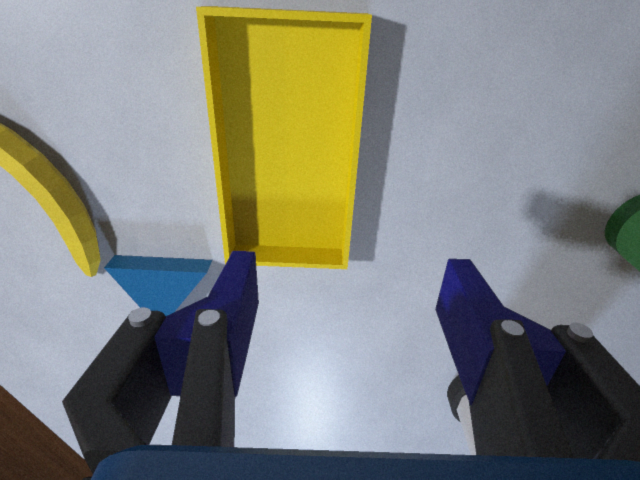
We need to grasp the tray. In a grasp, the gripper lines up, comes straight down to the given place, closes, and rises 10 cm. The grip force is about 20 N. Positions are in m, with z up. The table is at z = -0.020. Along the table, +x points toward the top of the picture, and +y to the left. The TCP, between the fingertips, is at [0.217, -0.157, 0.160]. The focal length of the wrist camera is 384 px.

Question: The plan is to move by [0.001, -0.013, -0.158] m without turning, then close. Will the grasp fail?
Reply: No

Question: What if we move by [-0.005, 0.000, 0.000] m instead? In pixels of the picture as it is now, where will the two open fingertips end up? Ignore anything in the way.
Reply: [258, 291] and [438, 297]

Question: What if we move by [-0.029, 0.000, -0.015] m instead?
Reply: [270, 314] and [418, 319]
